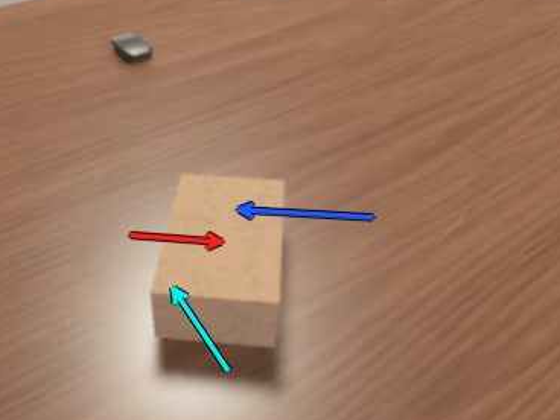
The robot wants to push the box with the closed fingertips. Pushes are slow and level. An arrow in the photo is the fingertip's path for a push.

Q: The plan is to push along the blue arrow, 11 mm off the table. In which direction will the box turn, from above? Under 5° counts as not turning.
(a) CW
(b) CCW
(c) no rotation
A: b
